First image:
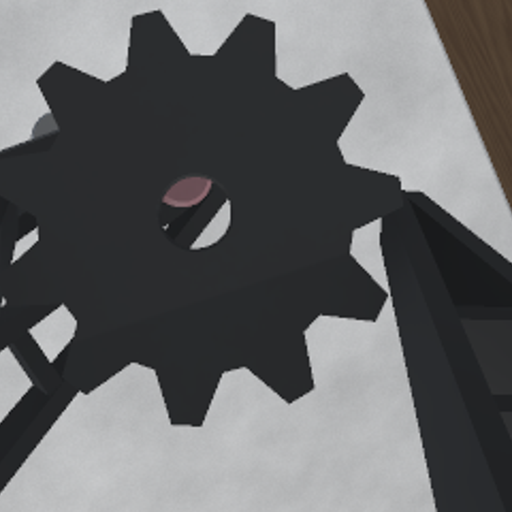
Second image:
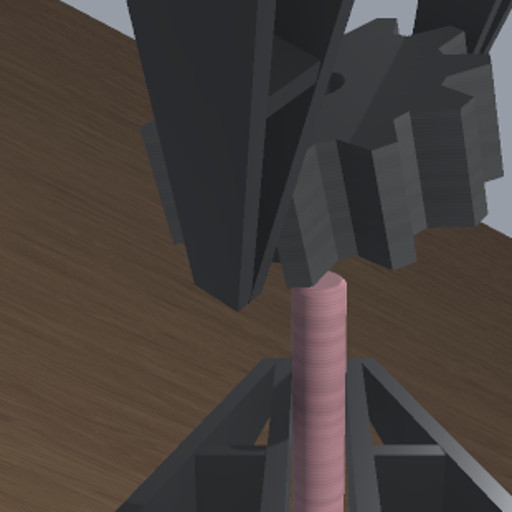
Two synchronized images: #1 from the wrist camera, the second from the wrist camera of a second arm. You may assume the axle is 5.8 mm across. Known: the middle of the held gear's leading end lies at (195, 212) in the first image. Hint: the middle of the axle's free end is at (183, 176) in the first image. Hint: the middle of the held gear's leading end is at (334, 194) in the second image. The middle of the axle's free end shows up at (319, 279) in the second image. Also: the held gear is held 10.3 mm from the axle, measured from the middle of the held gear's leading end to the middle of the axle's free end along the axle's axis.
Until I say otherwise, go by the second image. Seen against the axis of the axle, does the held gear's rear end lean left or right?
Left

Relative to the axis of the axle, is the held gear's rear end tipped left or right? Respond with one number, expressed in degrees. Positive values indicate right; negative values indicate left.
-11

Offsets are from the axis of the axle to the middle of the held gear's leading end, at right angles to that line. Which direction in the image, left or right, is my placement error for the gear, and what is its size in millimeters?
Right, 1.5 mm

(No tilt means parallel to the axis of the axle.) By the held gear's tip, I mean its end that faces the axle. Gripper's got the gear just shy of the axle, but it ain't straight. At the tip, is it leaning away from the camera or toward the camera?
Away

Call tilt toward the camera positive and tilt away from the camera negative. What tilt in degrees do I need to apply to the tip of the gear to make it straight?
+7°

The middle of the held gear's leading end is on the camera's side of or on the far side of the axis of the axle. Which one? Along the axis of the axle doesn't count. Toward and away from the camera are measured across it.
Camera's side

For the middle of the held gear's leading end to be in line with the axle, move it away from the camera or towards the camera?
Away

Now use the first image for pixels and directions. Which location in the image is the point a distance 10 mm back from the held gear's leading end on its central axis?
(195, 212)

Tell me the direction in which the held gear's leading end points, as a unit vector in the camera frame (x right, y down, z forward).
[0.00, 0.13, 0.99]

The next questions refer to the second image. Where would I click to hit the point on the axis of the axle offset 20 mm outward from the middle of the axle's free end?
(319, 92)

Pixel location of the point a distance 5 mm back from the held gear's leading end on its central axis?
(325, 148)

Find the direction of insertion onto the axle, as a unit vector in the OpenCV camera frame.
[0.00, 0.90, 0.43]

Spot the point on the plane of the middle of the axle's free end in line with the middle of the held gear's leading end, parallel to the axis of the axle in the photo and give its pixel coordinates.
(333, 288)

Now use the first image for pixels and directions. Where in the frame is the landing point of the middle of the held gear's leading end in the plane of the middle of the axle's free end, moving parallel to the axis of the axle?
(173, 203)
